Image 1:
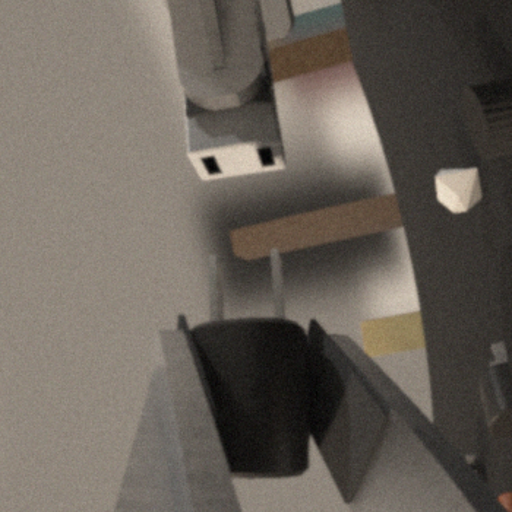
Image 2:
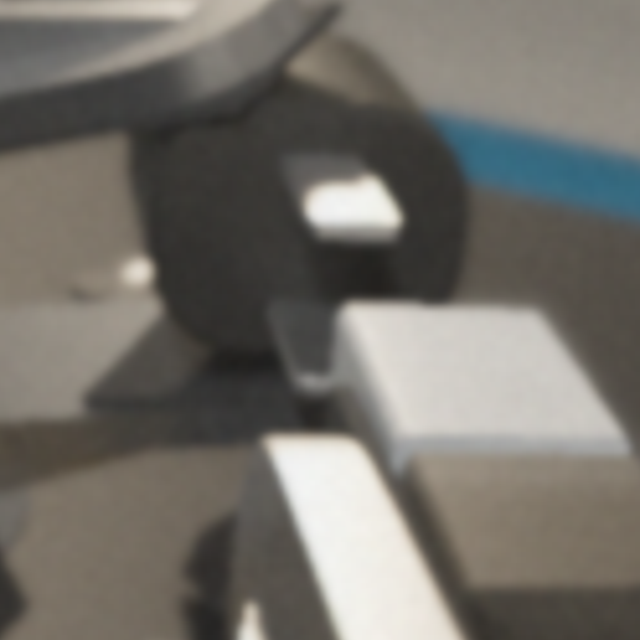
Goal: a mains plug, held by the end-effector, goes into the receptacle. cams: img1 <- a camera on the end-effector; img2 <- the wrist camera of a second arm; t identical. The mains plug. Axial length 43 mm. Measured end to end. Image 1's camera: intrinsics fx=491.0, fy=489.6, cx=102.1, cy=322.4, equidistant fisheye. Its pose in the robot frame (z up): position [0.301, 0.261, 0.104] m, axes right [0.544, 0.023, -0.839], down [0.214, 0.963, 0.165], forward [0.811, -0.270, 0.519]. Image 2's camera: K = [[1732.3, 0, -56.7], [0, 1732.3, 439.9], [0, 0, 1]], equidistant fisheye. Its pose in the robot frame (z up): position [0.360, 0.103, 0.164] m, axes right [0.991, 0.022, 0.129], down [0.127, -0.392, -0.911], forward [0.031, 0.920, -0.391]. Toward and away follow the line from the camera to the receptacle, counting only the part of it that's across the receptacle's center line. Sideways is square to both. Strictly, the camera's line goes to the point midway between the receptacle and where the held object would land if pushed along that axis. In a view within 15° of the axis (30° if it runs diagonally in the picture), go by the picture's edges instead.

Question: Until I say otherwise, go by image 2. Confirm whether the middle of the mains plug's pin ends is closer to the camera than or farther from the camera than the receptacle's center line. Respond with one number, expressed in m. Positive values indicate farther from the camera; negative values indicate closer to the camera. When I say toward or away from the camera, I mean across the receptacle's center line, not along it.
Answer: -0.0004
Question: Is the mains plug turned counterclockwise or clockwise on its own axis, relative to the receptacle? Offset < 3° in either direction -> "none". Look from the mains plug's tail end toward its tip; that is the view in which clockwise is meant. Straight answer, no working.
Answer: none
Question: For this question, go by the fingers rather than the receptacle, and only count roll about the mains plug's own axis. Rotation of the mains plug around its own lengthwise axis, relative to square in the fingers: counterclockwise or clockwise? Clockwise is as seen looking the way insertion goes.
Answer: counterclockwise
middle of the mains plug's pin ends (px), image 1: [245, 257]
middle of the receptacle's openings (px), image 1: [238, 161]
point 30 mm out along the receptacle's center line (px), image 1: [249, 288]
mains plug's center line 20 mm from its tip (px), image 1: [249, 353]
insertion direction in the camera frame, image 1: [0.03, -0.97, 0.24]
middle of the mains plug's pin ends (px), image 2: [348, 311]
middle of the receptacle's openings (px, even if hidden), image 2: [421, 461]
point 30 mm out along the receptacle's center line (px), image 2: [337, 282]
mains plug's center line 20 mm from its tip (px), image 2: [304, 220]
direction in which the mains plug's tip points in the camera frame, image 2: [-0.03, 0.45, -0.89]
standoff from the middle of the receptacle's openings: 0.0234 m
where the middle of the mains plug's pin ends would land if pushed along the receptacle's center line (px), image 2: [415, 457]
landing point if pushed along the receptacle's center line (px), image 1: [237, 160]
